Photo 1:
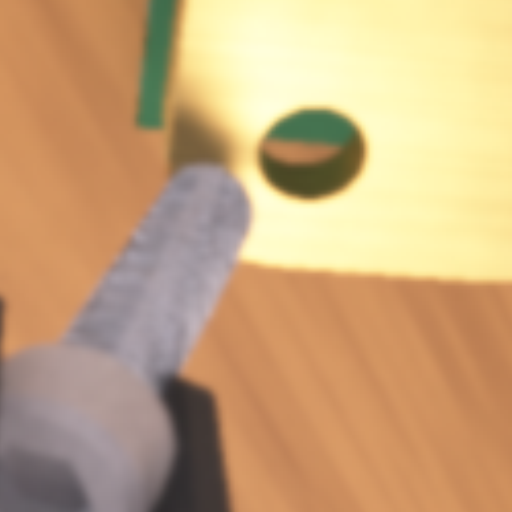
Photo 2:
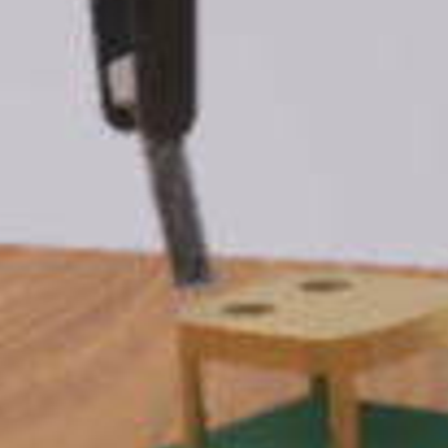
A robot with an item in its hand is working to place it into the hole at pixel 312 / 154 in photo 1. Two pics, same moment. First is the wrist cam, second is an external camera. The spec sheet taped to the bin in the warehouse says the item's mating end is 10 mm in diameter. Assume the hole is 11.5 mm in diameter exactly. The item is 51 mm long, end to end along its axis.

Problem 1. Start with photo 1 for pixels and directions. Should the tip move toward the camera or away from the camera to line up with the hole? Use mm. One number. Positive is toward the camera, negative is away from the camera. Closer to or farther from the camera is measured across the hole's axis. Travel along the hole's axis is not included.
2.0
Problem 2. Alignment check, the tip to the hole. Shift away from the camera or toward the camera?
toward
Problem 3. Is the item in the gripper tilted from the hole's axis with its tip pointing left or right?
right
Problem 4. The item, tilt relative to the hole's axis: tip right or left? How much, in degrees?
15.1 degrees right
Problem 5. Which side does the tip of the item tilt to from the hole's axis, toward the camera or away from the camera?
away
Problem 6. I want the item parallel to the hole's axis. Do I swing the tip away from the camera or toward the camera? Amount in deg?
10.5 degrees toward
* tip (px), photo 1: [209, 208]
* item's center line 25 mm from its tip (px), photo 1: [138, 326]
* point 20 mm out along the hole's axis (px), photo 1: [335, 268]
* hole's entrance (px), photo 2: [248, 309]
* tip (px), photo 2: [196, 291]
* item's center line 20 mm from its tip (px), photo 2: [175, 198]
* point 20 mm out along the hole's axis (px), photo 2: [244, 215]
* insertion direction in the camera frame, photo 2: [0.07, 0.98, 0.19]
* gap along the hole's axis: 4.0 mm
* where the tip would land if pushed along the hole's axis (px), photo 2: [196, 309]
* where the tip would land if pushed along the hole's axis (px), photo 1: [207, 187]
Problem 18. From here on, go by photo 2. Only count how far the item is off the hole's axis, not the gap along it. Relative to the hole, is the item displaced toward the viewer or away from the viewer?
Away from the viewer
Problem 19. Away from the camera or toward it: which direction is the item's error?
Away from the camera.
